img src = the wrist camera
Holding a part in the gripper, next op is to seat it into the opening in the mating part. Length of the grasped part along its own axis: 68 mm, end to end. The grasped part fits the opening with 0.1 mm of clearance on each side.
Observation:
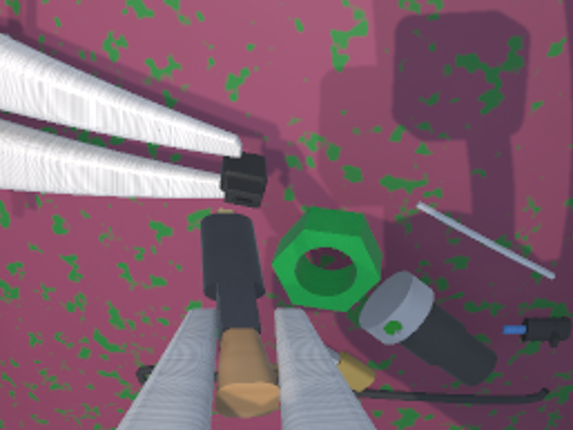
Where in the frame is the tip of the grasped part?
(225, 209)
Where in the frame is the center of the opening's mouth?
(243, 199)
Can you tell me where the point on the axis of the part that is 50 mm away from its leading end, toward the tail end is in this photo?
(240, 338)
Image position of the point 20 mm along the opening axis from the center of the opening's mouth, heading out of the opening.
(242, 239)
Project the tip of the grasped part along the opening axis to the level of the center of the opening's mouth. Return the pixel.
(226, 191)
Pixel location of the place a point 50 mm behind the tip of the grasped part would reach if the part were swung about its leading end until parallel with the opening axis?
(217, 335)
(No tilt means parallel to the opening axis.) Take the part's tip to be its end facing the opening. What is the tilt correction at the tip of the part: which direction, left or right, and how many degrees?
Right, 5.3°
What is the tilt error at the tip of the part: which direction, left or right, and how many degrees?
Left, 5.3°
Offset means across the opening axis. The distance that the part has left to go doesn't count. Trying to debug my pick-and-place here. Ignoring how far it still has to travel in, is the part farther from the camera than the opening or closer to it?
Closer
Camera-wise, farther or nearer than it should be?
Nearer
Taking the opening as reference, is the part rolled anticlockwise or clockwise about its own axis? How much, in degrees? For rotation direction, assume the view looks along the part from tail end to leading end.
Can't tell exactly from this view: somewhere between 9.0° clockwise and 22.0° anticlockwise. A closer look or another angle would help.
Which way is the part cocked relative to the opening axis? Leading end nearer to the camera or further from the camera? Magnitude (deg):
nearer, 1.0°
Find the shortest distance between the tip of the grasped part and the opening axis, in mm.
5.8 mm
